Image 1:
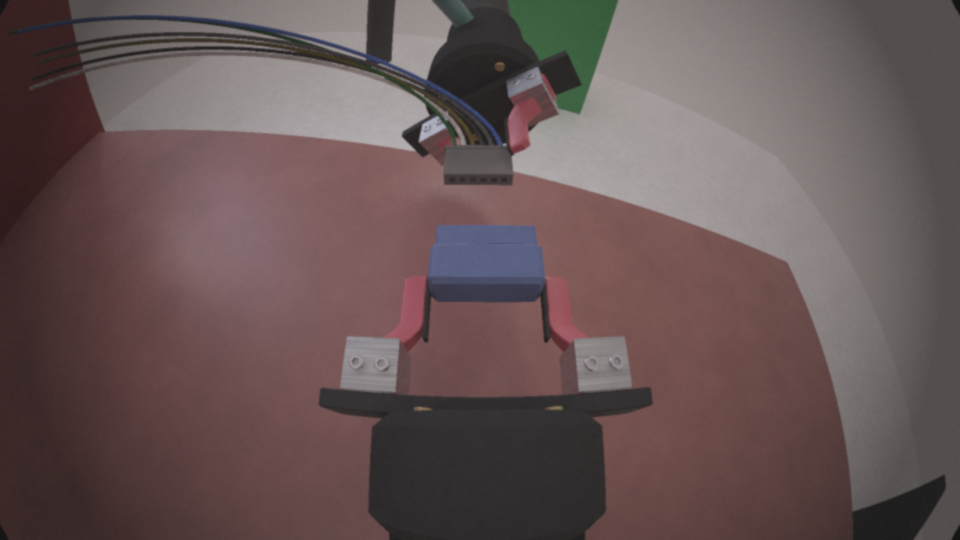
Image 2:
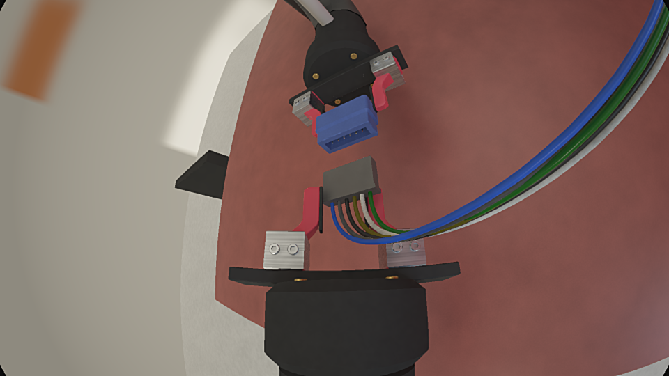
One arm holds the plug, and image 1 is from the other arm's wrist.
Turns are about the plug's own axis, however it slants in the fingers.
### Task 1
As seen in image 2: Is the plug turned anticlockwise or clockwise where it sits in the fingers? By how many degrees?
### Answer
anticlockwise, 32 degrees
